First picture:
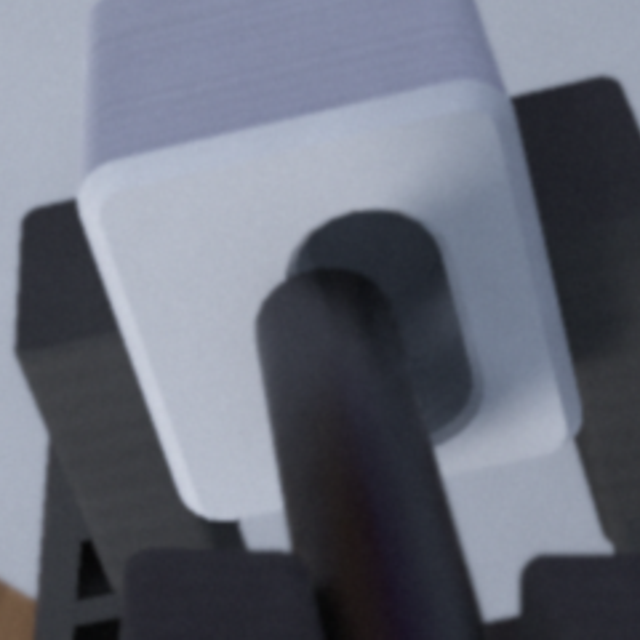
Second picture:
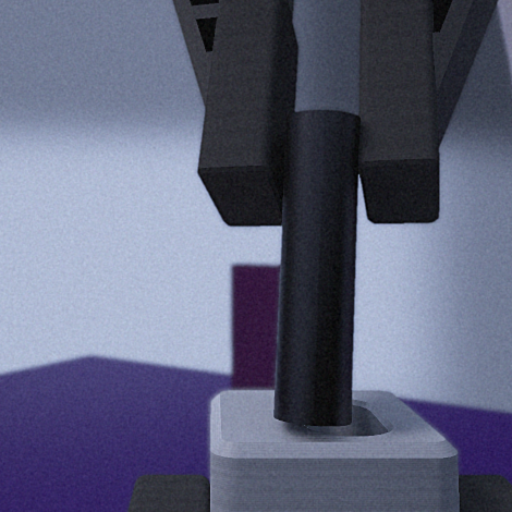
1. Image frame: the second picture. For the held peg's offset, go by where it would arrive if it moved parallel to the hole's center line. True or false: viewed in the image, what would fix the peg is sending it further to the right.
True
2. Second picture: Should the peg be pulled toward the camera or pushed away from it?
pushed
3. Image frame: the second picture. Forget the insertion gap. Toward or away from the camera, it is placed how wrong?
Too much toward the camera
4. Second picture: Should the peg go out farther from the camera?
Yes
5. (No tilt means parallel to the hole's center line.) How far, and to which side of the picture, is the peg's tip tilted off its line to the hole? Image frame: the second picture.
3° to the left
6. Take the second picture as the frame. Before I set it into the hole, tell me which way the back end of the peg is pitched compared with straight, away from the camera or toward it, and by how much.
Away from the camera by 5°
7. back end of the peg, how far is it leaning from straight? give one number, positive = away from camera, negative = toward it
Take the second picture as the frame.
+5°
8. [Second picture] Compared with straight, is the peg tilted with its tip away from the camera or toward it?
It's tilted with its tip toward the camera.
